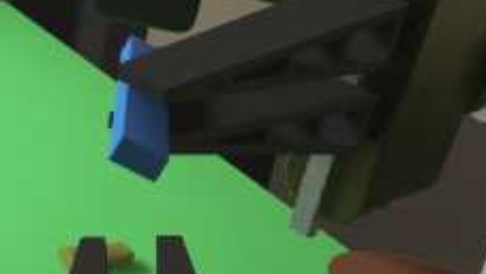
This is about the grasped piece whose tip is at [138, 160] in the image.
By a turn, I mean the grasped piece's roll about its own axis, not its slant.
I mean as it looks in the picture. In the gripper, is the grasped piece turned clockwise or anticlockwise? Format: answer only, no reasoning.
clockwise

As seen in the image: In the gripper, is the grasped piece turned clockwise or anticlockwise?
clockwise

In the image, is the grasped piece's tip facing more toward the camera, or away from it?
toward

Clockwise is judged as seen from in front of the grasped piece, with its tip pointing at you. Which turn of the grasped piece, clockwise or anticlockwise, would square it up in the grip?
anticlockwise

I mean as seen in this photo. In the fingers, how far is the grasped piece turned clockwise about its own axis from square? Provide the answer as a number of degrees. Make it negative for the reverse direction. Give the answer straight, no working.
18.5
